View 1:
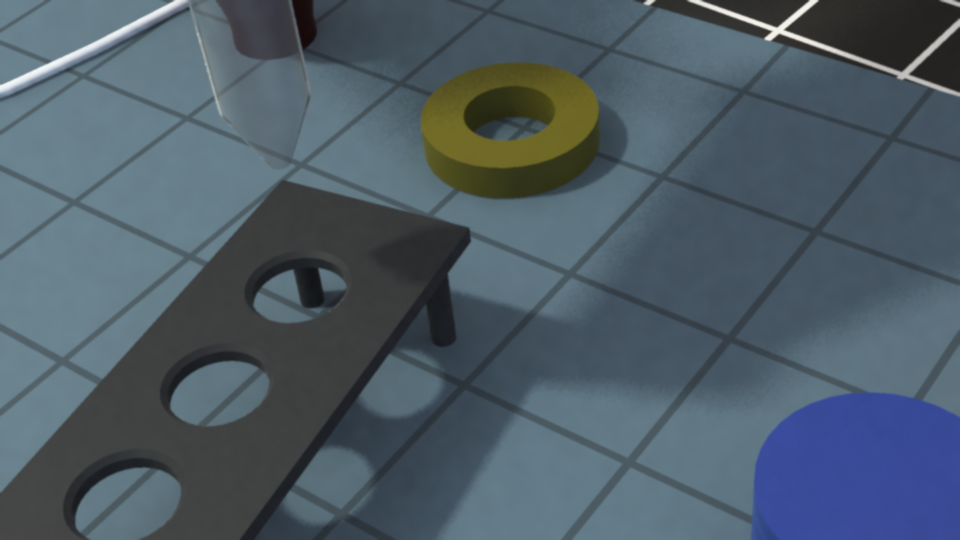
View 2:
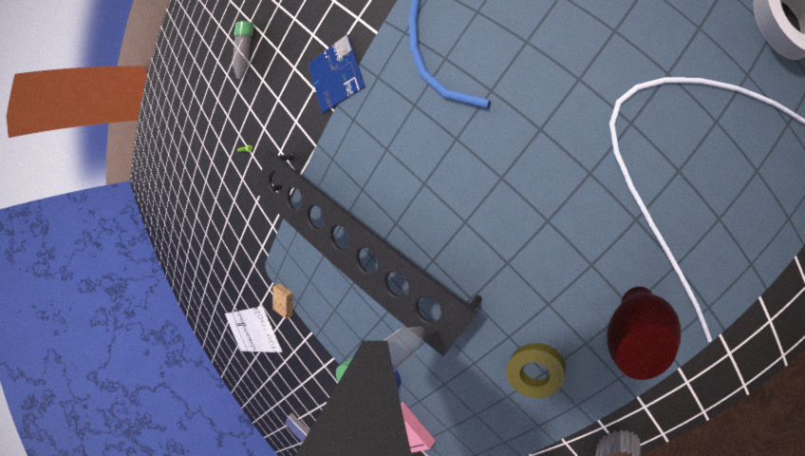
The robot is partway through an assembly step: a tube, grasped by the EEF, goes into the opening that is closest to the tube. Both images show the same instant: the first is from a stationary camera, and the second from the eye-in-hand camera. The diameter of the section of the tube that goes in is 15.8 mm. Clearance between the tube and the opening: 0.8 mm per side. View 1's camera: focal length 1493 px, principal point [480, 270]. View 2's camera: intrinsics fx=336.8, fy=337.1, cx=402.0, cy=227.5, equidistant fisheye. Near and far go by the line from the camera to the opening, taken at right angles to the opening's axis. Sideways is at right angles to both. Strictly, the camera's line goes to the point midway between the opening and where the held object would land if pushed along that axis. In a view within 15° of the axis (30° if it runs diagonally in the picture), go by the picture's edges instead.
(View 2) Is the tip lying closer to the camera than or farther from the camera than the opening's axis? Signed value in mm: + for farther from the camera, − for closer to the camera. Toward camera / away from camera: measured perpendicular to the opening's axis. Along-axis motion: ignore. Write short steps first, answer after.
View 2: tip at [421, 329], opening at [427, 310]
View 1: tip at [280, 162], opening at [297, 285]
Let g be the gap along the axis, d the offset away from view 2's camera, and s the offset downward in view 2
s ≈ 6.1 mm
In view 2 it looks 9.7 mm out along the axis: 0.62 g + 0.78 d - 0.02 s = 9.7
In view 1 it looks 21.7 mm out along the axis: 0.75 g - 0.51 d + 0.41 s = 21.7
Solving: g = 22.2 mm, d = -5.0 mm
Final answer: -5.0
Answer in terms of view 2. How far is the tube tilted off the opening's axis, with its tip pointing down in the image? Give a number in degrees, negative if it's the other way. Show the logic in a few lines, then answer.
Tip at [421, 329]
20 mm back along its center line: [401, 346]
If it were straight, that would be at [403, 347]
The difference has a component of 2.1 px up in the image
At about 1.91 px/mm, that's 2.1 / 1.91 = 1.1 mm
Its back end leans asin(1.1 / 20) = 3° that way, so its tip points down in the image
Final answer: 3
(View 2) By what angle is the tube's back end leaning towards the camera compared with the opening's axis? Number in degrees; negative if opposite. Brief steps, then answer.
Tip at [421, 329]
20 mm back along its center line: [401, 346]
If it were straight, that would be at [403, 347]
The difference has a component of 0.9 px farther from the camera
At about 1.34 px/mm, that's 0.9 / 1.34 = 0.7 mm
Its back end leans asin(0.7 / 20) = 2° that way, so its tip points closer to the camera
Final answer: -2
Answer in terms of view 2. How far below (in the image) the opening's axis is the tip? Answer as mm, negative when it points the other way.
6.1
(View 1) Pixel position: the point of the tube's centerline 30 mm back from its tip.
[245, 22]
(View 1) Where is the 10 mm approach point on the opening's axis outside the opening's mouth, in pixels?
[288, 243]
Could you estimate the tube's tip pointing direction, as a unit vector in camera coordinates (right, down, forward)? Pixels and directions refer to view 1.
[0.09, 0.70, 0.71]
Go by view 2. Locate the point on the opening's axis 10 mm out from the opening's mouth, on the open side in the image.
[420, 317]
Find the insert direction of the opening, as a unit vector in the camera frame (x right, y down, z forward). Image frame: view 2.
[0.52, -0.21, 0.82]
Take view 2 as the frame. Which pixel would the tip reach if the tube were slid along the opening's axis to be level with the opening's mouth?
[439, 313]
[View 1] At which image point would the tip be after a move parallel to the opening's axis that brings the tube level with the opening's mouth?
[301, 256]
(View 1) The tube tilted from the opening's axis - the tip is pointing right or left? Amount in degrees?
Right, 1°
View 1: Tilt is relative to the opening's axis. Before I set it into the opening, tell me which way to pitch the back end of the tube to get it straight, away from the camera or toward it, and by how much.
Away from the camera by 3°
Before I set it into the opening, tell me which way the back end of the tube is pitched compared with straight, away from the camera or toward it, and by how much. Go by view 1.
Toward the camera by 3°
